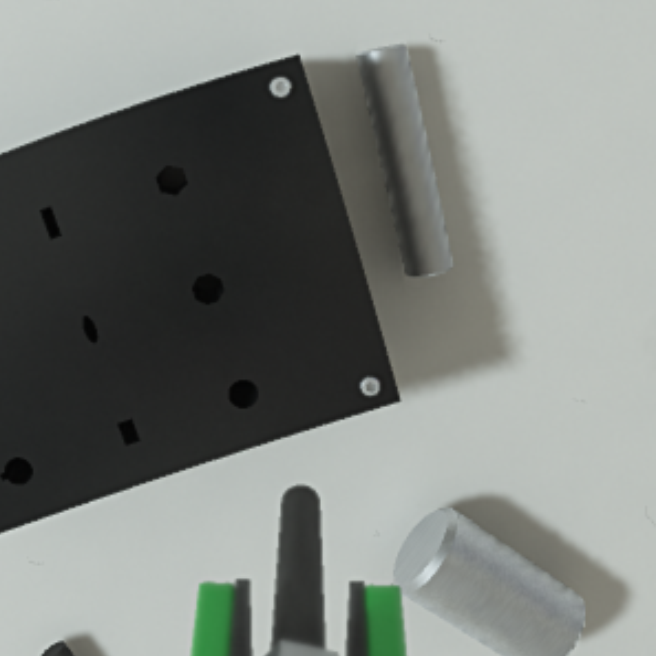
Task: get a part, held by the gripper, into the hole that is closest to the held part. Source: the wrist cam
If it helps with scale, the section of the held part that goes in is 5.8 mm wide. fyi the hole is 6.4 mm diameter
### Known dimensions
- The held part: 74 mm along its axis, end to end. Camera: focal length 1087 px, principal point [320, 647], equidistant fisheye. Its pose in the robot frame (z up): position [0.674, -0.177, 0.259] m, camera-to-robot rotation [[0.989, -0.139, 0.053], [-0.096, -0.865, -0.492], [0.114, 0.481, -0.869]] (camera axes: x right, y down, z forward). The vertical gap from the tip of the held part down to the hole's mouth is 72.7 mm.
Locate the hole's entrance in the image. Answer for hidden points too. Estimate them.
[243, 394]

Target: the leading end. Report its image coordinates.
[300, 502]

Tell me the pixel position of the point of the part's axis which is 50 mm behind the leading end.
[298, 646]

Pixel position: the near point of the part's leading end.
[297, 487]

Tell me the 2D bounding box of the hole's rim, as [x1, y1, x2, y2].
[228, 379, 258, 408]

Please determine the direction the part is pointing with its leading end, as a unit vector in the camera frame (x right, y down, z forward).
[-0.01, -0.43, 0.90]

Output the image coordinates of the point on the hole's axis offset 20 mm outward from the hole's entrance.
[248, 421]

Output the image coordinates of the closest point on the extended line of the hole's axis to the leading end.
[267, 524]

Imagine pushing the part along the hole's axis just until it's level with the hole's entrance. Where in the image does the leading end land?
[267, 378]

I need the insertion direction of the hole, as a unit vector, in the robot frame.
[0.00, 0.00, -1.00]

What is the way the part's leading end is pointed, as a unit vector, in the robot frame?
[0.10, -0.07, -0.99]

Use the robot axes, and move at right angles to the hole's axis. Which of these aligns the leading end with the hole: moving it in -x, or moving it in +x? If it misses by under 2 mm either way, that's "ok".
-x

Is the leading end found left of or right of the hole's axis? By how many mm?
Right, 5.6 mm

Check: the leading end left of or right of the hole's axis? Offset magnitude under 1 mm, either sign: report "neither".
Right

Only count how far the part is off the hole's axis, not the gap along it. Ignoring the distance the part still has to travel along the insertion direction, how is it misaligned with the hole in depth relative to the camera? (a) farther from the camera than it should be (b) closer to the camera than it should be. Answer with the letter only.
b

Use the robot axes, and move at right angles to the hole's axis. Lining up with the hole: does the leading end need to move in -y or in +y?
-y

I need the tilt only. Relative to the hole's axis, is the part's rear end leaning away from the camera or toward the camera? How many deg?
Toward, 5 degrees

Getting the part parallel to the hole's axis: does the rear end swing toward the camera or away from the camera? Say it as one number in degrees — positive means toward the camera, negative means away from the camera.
-5
